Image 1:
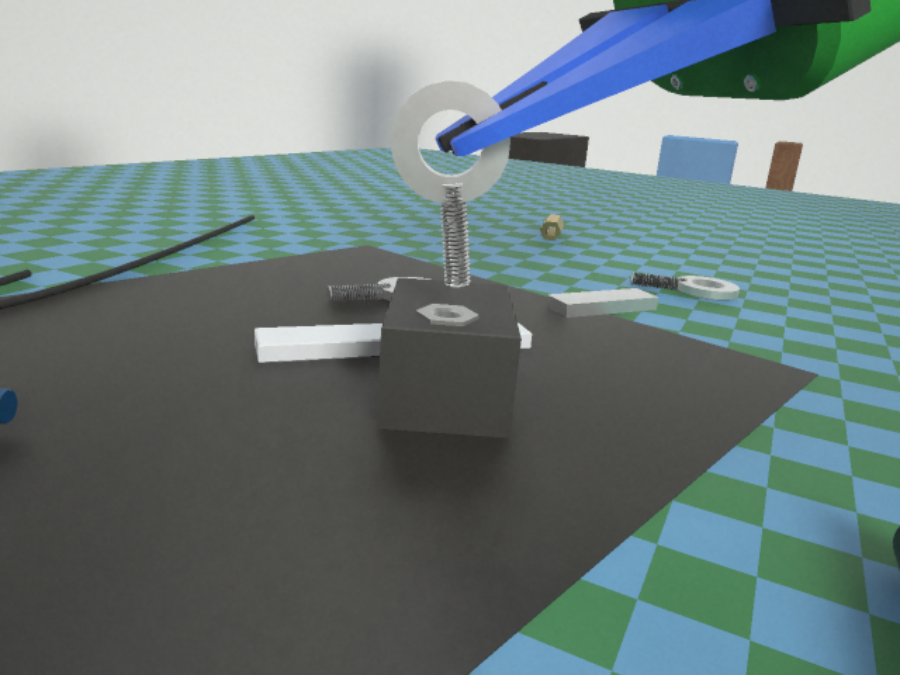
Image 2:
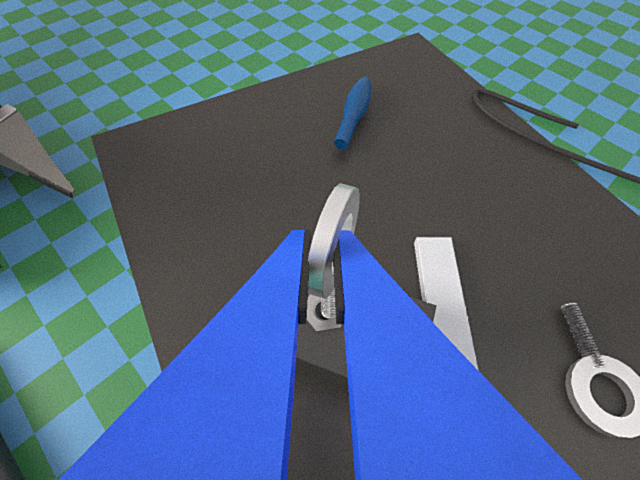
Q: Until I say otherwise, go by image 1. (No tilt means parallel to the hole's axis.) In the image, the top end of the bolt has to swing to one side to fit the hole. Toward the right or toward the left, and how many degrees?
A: Toward the right, 7°
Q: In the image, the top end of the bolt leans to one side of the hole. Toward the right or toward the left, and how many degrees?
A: Toward the left, 7°
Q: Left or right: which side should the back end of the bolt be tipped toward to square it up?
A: Right
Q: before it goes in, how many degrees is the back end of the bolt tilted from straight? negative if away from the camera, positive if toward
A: +3°
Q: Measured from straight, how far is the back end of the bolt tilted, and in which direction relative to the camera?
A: 3°, toward the camera
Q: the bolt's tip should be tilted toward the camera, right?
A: yes
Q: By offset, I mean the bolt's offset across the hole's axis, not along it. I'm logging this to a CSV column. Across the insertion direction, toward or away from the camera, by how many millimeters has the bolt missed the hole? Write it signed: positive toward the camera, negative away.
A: -3.4
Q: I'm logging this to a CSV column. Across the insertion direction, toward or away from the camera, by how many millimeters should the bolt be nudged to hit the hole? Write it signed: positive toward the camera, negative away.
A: 3.4
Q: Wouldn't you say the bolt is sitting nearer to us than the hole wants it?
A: No
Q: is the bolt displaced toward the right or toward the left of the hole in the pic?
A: toward the right
